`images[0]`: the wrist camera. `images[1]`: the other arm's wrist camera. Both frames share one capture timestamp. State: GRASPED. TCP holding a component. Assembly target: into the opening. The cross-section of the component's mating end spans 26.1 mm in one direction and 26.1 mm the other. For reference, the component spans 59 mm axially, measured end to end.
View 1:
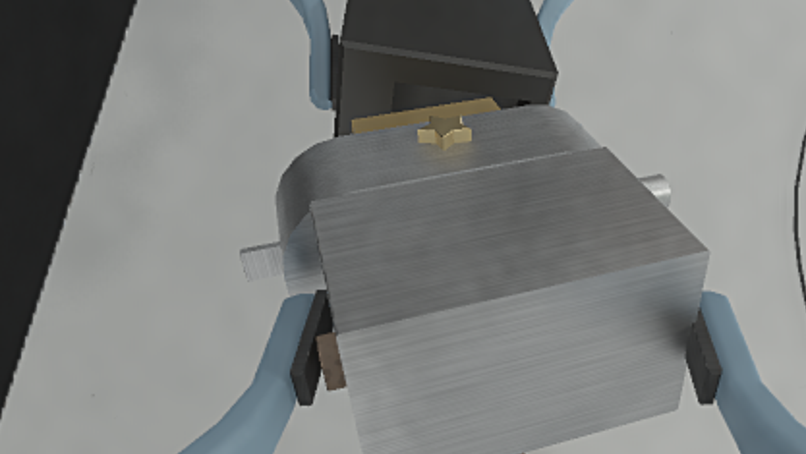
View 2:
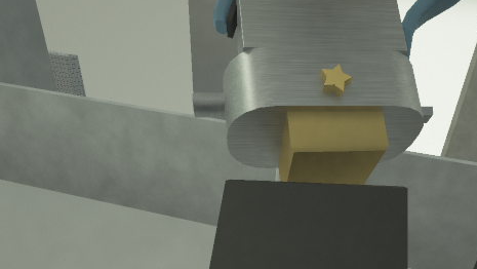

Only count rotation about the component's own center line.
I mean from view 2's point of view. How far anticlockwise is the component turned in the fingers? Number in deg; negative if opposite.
-1
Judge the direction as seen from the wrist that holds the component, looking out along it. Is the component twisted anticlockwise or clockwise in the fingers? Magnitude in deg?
Anticlockwise, 1°
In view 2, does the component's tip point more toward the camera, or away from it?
Toward
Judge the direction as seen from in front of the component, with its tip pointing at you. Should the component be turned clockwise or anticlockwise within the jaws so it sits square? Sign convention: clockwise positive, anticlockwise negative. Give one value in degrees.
-1
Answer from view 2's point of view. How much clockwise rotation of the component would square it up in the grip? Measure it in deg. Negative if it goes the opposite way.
-1
